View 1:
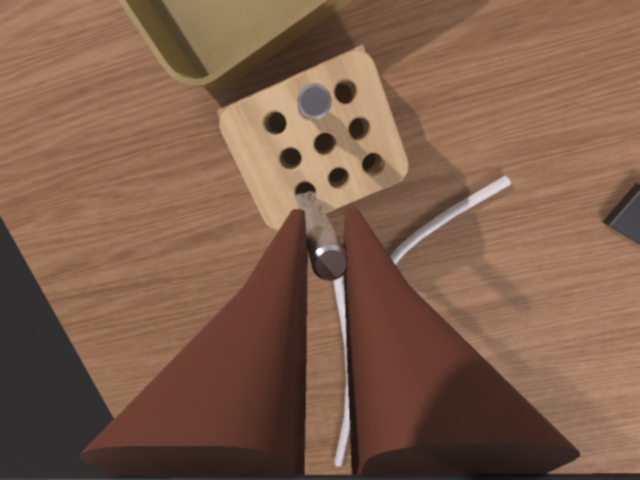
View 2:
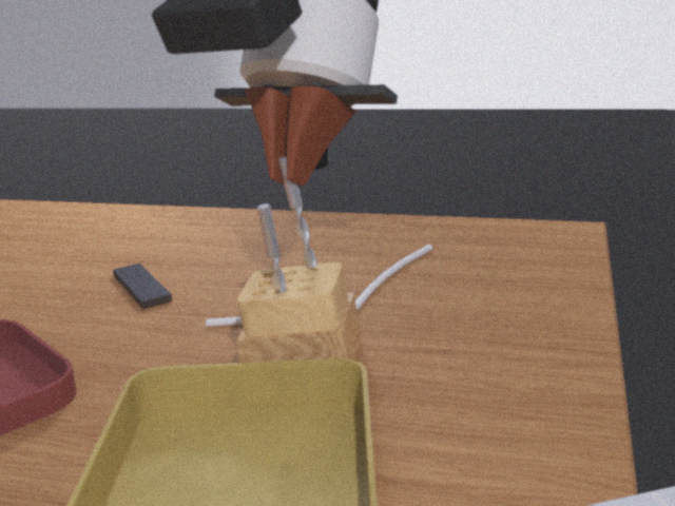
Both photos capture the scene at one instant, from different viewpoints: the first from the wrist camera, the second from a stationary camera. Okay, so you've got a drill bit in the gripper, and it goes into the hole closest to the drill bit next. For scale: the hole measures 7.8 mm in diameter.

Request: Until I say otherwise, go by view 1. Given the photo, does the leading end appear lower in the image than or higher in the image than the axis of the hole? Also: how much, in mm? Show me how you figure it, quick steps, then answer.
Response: Leading end at (305, 197), hole at (305, 192)
Gap along the axis ≈ 2.2 mm
Pushed straight in, it lands at (305, 196)
Its miss has a component of 3.8 px toward the bottom of the picture
Scale that way ≈ 2.7 px/mm
Offset = 3.8 / 2.7 = 1.4 mm
Answer: lower, 1.4 mm
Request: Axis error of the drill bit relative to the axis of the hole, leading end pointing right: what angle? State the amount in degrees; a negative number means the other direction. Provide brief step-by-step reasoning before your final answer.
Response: Leading end at (305, 197)
50 mm back along its center line: (320, 237)
If it were straight, that would be at (307, 238)
The difference has a component of 13.5 px right
At about 4.17 px/mm, that's 13.5 / 4.17 = 3.2 mm
Its rear end leans asin(3.2 / 50) = 4° that way, so its leading end points left
Answer: -4
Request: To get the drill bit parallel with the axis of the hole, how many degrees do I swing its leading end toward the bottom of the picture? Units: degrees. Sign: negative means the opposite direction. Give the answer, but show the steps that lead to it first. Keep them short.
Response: Leading end at (305, 197)
50 mm back along its center line: (320, 237)
If it were straight, that would be at (307, 238)
The difference has a component of 0.9 px toward the top of the picture
At about 3.99 px/mm, that's 0.9 / 3.99 = 0.2 mm
Its rear end leans asin(0.2 / 50) = 0° that way
Answer: 0
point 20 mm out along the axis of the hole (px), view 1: (306, 204)
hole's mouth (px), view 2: (311, 270)
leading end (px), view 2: (311, 266)
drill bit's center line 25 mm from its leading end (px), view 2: (301, 227)
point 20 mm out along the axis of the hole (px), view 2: (305, 239)
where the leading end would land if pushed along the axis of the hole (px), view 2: (312, 269)
